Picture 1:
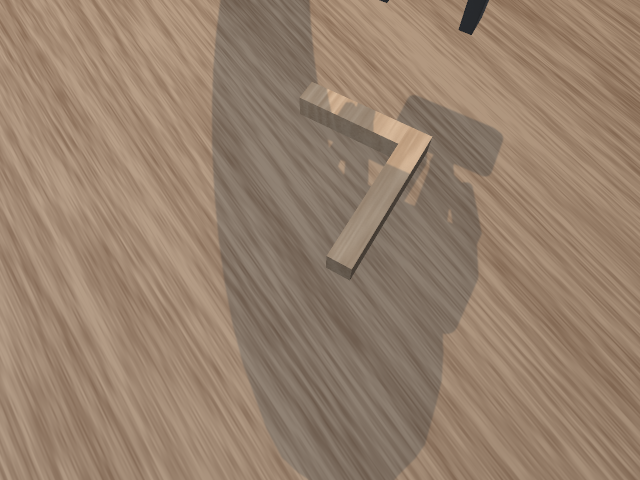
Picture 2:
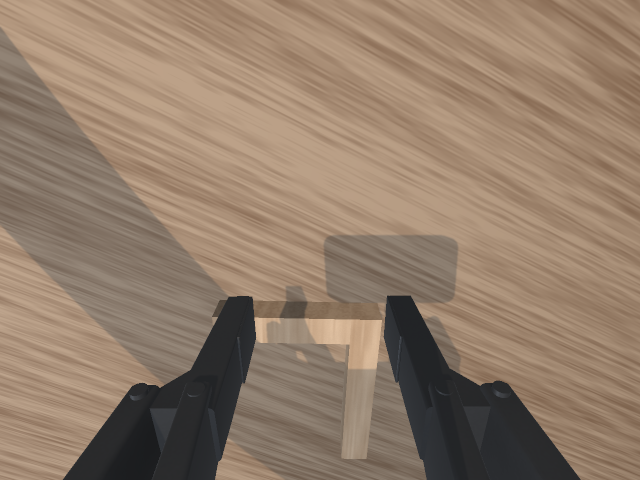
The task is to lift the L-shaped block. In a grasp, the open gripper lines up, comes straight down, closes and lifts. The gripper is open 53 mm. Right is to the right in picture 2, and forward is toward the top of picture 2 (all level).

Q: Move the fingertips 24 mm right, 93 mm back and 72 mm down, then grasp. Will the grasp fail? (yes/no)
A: no
